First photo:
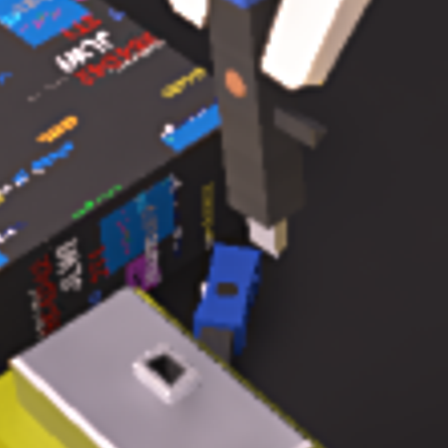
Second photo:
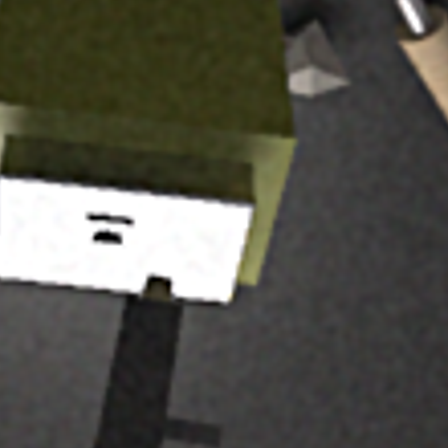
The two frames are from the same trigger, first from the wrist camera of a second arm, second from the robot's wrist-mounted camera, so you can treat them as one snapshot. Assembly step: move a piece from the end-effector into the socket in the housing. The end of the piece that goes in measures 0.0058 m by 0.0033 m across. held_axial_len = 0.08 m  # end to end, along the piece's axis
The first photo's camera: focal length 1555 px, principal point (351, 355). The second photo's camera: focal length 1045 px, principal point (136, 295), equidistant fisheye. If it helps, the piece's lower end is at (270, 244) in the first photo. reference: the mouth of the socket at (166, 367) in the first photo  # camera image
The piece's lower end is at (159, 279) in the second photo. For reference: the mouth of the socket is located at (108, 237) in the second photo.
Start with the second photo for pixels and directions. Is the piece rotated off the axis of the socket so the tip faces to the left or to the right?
right
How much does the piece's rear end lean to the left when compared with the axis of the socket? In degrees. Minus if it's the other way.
6
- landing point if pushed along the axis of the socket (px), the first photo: (270, 345)
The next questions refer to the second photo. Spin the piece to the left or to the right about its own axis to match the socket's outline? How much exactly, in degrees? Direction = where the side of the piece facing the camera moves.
Unclear from this view: probably between 17° left and 15° right. A closer look or another angle would help.
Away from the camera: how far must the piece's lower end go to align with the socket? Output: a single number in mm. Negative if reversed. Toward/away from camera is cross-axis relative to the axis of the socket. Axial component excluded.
16
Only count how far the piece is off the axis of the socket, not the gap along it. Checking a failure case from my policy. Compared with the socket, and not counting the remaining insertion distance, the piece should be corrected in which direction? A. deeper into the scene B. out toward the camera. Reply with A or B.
A
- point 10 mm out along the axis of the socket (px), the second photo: (104, 274)
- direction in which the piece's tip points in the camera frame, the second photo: [0.14, -0.71, 0.69]
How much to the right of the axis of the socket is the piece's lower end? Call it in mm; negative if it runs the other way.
9
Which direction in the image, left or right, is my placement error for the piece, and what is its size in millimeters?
Right, 9 mm
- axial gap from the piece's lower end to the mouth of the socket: 26 mm
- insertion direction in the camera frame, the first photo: [-0.04, 0.64, 0.77]
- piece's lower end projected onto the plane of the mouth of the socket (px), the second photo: (163, 177)
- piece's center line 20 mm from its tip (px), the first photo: (261, 146)
